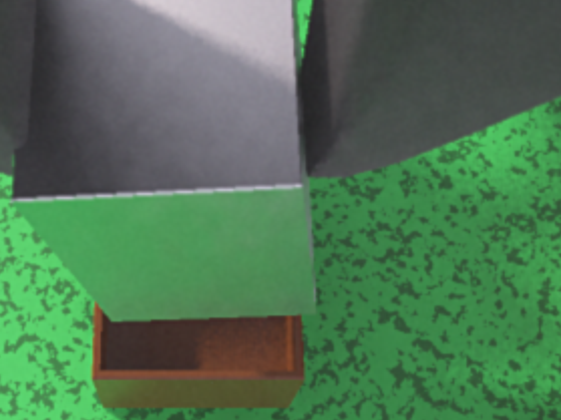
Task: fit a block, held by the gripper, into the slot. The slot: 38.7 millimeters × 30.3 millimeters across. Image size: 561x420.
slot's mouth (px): (197, 249)
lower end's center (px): (211, 192)
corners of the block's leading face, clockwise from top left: (118, 85), (303, 73), (316, 314), (112, 321)
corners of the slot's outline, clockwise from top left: (107, 139), (285, 139), (296, 370), (99, 370)
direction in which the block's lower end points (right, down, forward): [0.14, 0.42, 0.90]
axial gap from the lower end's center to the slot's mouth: 21 mm
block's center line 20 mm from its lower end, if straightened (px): (215, 138)
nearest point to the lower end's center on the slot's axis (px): (199, 205)
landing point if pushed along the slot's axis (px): (207, 237)
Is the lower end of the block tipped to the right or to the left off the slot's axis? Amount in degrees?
8° right
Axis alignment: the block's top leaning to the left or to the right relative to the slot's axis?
left
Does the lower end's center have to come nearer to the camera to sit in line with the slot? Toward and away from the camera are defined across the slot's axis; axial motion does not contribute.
yes
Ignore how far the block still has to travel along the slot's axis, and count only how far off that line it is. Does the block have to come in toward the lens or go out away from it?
in
